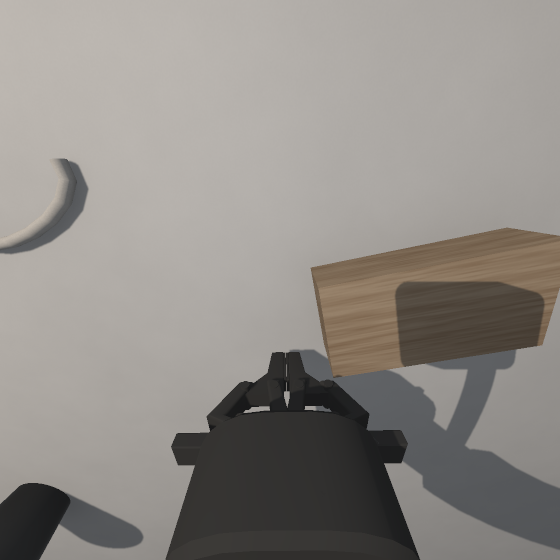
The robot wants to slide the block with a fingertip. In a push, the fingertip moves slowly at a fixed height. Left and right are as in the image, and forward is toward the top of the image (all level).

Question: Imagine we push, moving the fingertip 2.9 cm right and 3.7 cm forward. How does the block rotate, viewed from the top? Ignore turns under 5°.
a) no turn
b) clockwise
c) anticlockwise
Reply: b

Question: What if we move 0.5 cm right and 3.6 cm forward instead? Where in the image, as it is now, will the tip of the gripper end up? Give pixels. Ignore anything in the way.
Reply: (295, 308)

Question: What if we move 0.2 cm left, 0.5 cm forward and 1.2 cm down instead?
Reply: (283, 339)

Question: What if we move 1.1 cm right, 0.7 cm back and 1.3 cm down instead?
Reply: (300, 352)
